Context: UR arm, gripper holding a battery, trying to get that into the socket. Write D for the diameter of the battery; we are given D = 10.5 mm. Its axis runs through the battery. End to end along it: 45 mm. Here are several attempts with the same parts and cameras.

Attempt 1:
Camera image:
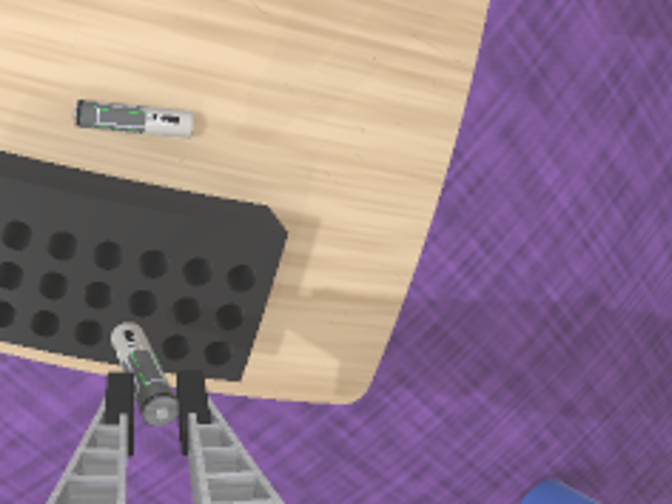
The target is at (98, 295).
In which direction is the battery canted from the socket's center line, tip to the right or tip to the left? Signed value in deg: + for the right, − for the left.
-10
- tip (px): (127, 336)
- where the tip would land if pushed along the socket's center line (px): (124, 297)
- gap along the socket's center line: 29 mm

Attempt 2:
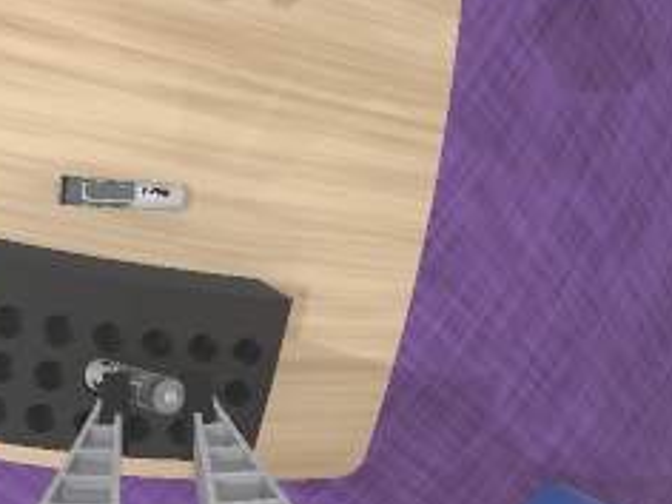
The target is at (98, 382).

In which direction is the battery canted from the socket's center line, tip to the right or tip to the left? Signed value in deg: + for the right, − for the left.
-19
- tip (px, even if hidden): (100, 374)
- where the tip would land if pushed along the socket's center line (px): (97, 369)
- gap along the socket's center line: 4 mm

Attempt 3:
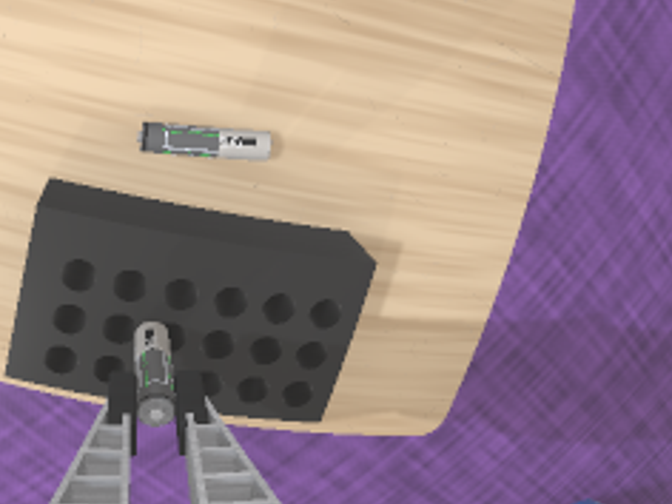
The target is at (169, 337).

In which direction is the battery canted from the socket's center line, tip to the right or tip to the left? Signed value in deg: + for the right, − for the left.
0
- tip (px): (151, 334)
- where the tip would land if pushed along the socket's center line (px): (151, 332)
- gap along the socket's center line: 1 mm
